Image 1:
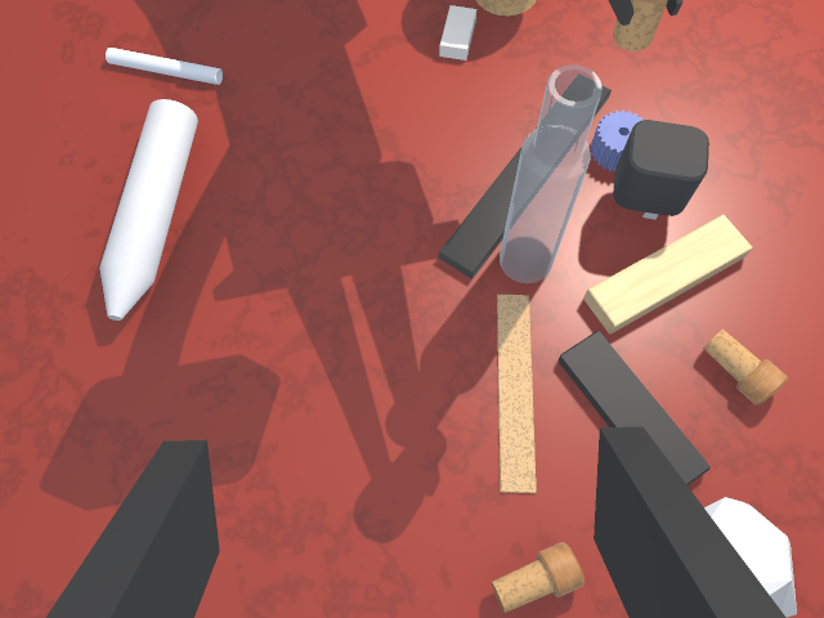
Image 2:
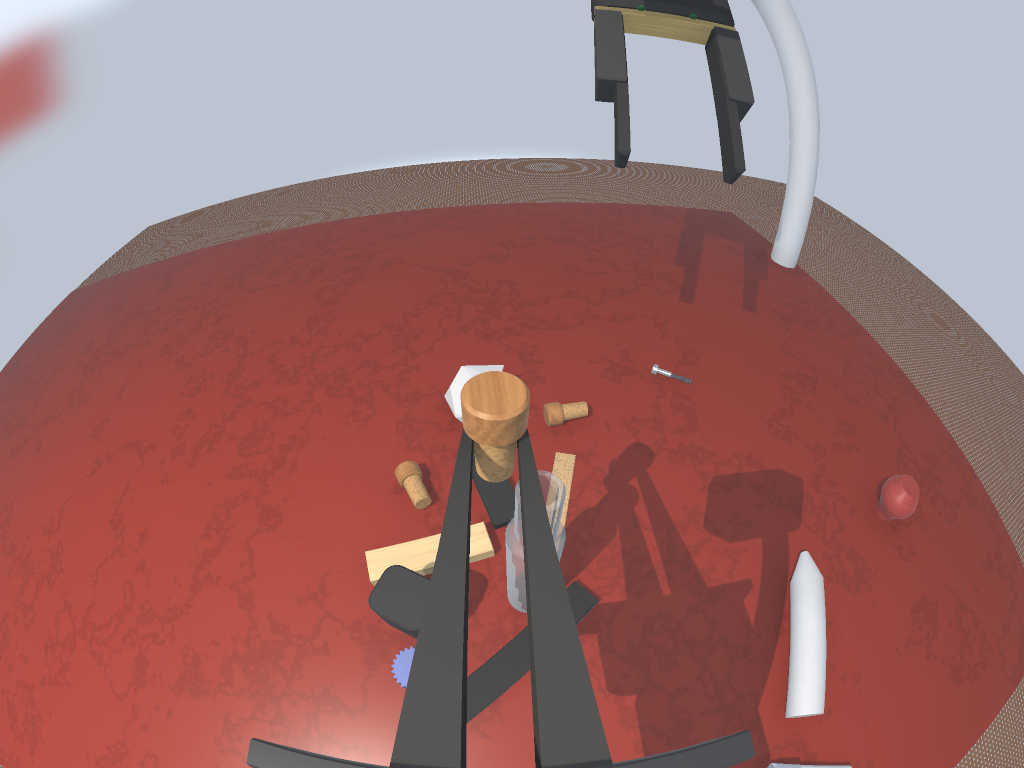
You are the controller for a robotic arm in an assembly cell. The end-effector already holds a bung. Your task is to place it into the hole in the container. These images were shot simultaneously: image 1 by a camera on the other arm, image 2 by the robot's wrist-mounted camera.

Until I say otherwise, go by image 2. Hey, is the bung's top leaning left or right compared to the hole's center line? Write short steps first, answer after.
Tip at (495,466)
30 mm back along its center line: (495,402)
If it were straight, that would be at (491,403)
The difference has a component of 3.9 px right
At about 3.67 px/mm, that's 3.9 / 3.67 = 1.1 mm
Its top leans asin(1.1 / 30) = 2° that way, so its tip points left
=> right

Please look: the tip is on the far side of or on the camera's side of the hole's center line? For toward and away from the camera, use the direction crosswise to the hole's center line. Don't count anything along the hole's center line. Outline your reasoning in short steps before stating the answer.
Image 2: tip at (495,466), hole at (540,490)
Image 1: tip at (632,35), hole at (574,85)
Let g be the gap along the axis, d the offset away from image 2's camera, and s the offset to the right in image 2
s ≈ -15.8 mm
In image 2 it looks 6.3 mm out along the axis: 0.52 g + 0.85 d + 0.09 s = 6.3
In image 1 it looks 18.4 mm out along the axis: 0.67 g - 0.67 d - 0.33 s = 18.4
Solving: g = 17.8 mm, d = -1.8 mm
=> camera's side

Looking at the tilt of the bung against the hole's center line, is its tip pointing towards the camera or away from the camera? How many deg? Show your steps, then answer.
Tip at (495,466)
30 mm back along its center line: (495,402)
If it were straight, that would be at (491,403)
The difference has a component of 0.5 px away from the camera
At about 2.67 px/mm, that's 0.5 / 2.67 = 0.2 mm
Its top leans asin(0.2 / 30) = 0° that way
=> 0 deg

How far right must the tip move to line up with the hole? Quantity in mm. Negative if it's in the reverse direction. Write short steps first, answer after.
Tip at (495,466), hole at (540,490)
Gap along the axis ≈ 17.9 mm
Pushed straight in, it lands at (496,494)
Its miss has a component of 43.8 px left
Scale that way ≈ 2.77 px/mm
Offset = 43.8 / 2.77 = 15.8 mm
=> 15.8
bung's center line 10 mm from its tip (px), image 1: (640,11)
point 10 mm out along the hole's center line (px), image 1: (580,64)
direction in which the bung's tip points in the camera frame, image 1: [0.05, 0.39, 0.92]
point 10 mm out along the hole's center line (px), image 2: (542,475)
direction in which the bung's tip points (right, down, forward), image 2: [-0.02, 0.73, 0.68]
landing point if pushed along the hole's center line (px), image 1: (618,74)

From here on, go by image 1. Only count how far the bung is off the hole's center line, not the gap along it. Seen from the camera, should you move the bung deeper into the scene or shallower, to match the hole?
Shallower

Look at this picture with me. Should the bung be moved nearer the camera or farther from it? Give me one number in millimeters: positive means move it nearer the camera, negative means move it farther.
+9.2 mm
